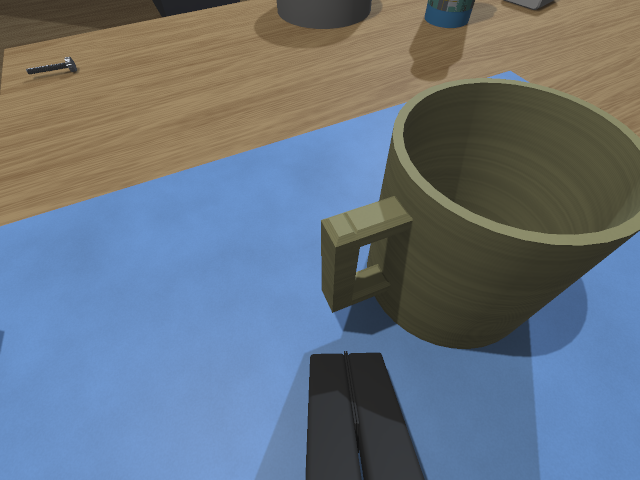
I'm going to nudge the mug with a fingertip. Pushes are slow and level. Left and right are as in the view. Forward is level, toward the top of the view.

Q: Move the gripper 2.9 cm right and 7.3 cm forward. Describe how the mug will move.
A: It slides, and turns clockwise by about 45° (seen from above).

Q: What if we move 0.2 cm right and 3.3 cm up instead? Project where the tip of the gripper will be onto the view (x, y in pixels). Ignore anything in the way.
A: (355, 334)
